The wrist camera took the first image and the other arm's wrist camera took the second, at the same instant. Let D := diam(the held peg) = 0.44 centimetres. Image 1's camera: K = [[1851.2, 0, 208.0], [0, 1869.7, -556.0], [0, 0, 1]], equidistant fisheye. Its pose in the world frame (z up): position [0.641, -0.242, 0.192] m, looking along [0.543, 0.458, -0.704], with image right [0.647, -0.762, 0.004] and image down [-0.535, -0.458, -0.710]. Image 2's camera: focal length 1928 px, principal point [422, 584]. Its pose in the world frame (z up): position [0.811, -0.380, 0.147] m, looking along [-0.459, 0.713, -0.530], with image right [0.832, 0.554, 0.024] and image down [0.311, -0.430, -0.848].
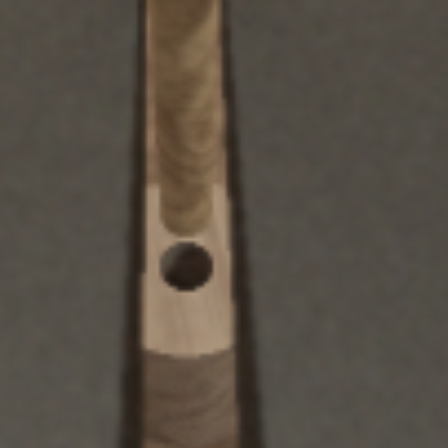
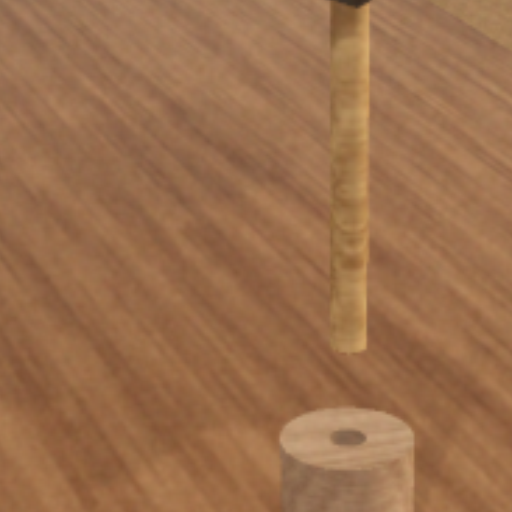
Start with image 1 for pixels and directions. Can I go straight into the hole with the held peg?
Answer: Yes. It's lined up and straight, so guide it straight in.
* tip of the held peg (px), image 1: [186, 214]
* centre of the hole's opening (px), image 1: [186, 266]
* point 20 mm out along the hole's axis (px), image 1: [184, 181]
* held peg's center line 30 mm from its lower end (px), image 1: [183, 55]
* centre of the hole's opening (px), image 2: [347, 437]
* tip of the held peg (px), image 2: [348, 347]
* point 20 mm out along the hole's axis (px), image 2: [347, 291]
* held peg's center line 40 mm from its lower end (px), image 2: [349, 22]
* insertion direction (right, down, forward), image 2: [-0.02, 0.85, 0.53]
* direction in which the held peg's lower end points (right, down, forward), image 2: [-0.02, 0.85, 0.53]
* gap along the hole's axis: 12.6 mm
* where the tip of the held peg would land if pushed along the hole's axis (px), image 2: [347, 438]
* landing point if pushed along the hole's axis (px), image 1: [187, 265]
